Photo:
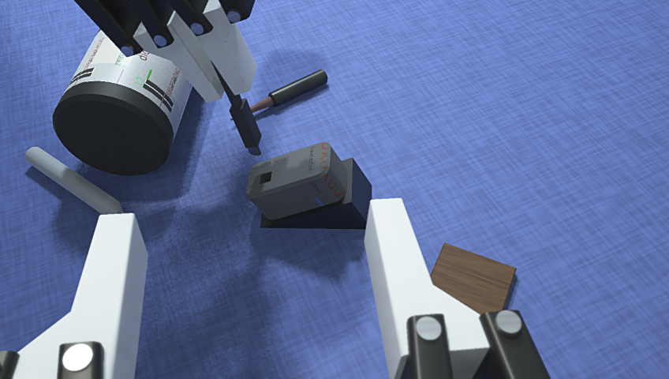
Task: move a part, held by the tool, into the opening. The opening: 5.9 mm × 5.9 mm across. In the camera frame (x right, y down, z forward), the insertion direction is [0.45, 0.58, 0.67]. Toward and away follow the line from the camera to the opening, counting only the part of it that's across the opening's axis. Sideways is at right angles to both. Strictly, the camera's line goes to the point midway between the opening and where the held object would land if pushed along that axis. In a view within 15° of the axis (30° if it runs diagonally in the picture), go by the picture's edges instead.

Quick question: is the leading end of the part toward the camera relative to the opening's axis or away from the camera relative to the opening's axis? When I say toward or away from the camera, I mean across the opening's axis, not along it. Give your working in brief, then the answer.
Tip at (258, 153), opening at (265, 177)
Gap along the axis ≈ 7.6 mm
Pushed straight in, it lands at (267, 163)
Its miss has a component of 9.7 px away from the camera
Scale that way ≈ 1.33 px/mm
Offset = 9.7 / 1.33 = 7.3 mm
=> away
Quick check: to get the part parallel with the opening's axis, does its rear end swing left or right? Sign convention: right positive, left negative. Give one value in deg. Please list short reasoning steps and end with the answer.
Tip at (258, 153)
30 mm back along its center line: (235, 98)
If it were straight, that would be at (219, 107)
The difference has a component of 17.6 px right
At about 2.42 px/mm, that's 17.6 / 2.42 = 7.3 mm
Its rear end leans asin(7.3 / 30) = 14° that way, so its tip points left
=> -14
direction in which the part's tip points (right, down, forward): [0.24, 0.71, 0.66]
